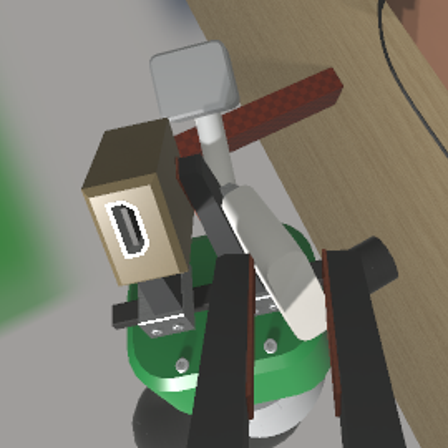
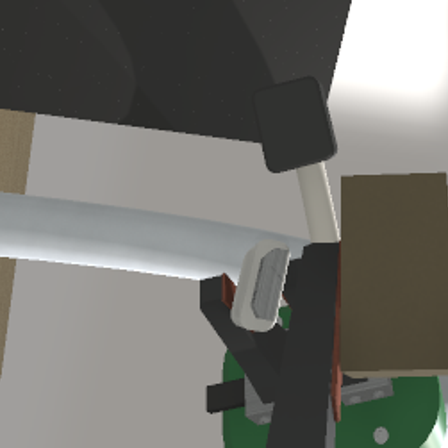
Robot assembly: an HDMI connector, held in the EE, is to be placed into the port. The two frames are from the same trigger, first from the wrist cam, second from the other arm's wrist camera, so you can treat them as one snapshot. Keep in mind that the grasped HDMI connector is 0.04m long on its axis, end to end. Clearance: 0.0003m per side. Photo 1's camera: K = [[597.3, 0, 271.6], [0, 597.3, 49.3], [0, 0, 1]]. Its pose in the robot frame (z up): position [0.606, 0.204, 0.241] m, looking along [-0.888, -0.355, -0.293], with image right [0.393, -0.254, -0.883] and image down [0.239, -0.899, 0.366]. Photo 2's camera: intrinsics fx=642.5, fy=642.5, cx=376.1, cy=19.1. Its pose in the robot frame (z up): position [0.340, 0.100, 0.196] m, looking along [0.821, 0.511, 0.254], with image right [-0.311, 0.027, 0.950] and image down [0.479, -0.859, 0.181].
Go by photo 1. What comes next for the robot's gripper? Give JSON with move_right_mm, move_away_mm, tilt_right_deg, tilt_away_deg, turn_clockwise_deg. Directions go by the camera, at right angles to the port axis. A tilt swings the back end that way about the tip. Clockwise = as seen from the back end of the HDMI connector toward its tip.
{"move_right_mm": -25.6, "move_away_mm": 9.9, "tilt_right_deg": -14, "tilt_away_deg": 13, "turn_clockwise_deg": 10}
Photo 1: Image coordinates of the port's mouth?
(129, 229)
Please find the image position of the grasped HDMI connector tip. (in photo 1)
(239, 206)
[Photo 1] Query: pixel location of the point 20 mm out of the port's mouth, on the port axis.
(114, 288)
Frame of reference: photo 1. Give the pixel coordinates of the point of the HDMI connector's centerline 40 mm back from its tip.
(301, 296)
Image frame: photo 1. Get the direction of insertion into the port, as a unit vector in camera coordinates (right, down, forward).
[-0.07, -0.35, 0.93]
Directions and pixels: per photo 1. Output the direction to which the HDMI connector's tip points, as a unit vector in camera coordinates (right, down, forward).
[-0.33, -0.16, 0.93]
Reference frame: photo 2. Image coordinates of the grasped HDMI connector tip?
(270, 282)
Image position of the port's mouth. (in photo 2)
(401, 279)
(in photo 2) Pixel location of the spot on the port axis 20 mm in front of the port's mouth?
(401, 293)
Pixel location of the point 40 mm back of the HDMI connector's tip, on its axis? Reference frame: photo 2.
(251, 287)
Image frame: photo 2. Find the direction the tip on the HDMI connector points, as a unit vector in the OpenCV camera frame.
[0.27, -0.39, -0.88]
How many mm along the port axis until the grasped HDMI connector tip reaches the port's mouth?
1.1 mm
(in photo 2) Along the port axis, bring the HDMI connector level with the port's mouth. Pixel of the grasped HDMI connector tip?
(269, 281)
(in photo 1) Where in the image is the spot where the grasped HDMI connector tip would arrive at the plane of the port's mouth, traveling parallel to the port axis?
(238, 203)
